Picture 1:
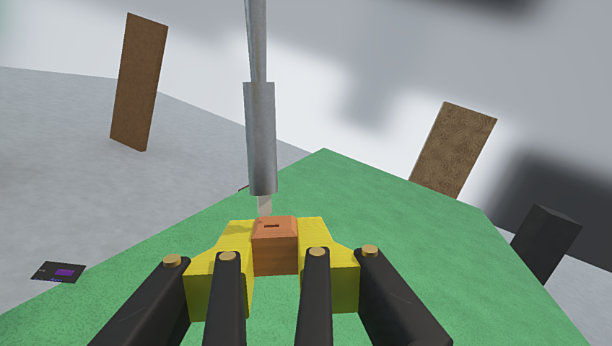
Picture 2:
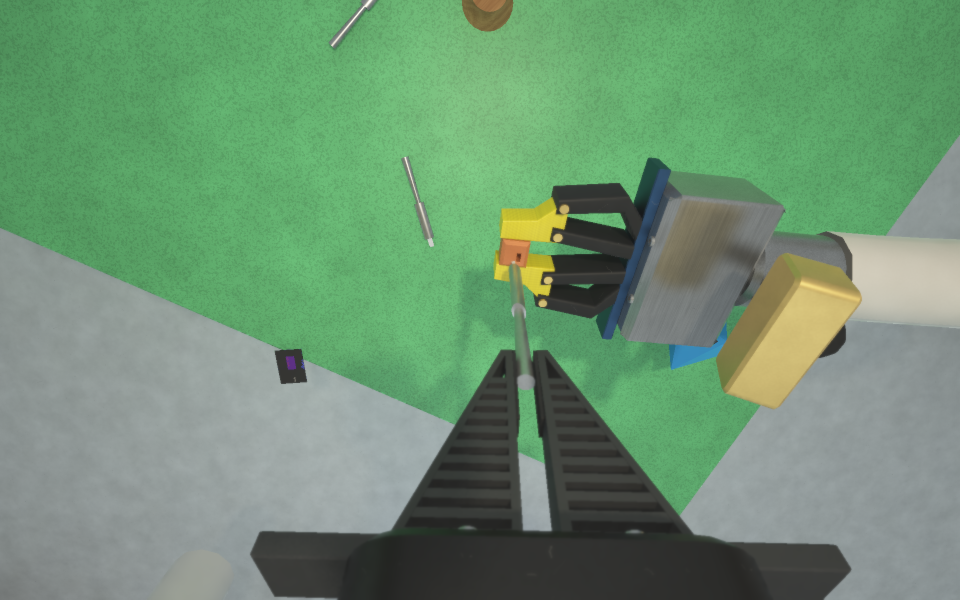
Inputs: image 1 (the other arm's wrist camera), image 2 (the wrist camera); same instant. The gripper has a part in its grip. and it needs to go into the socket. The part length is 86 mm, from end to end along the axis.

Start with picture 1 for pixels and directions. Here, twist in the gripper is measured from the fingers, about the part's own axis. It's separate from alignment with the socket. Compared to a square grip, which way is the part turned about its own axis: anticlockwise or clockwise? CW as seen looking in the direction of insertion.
anticlockwise
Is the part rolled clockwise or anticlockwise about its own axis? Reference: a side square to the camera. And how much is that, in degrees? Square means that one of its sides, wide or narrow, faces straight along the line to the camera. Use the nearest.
Can't tell exactly from this view: probably between 13° clockwise and 23° anticlockwise. A closer look or another angle would help.
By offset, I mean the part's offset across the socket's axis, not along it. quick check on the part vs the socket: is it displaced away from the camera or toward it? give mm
away from the camera, 2.2 mm
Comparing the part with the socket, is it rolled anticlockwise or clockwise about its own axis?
anticlockwise
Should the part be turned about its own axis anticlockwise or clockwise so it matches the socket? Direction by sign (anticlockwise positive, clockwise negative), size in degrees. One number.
-23
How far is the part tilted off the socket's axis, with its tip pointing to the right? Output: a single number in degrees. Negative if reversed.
-1
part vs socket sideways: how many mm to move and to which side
1.8 mm, right
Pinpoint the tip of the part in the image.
(265, 215)
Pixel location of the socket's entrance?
(271, 225)
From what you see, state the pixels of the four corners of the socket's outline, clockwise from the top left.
(263, 224), (278, 223), (278, 226), (263, 227)
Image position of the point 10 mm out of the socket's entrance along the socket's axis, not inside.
(269, 197)
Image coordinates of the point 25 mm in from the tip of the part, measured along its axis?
(261, 142)
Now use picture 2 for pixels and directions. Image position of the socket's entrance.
(518, 258)
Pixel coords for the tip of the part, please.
(514, 263)
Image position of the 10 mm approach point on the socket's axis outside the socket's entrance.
(519, 267)
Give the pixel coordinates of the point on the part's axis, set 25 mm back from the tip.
(516, 289)
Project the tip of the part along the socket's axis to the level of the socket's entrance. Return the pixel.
(513, 260)
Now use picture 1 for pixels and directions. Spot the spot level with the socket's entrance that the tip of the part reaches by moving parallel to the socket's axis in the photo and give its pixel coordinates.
(265, 223)
